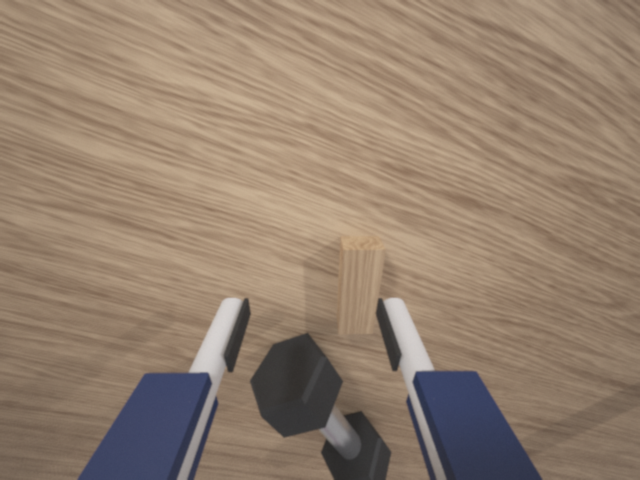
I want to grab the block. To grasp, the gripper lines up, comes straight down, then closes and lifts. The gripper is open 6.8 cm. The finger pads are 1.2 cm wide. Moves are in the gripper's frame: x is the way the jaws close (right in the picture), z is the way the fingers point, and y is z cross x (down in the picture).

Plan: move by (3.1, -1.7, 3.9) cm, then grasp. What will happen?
It's held firmly, and lifts cleanly.
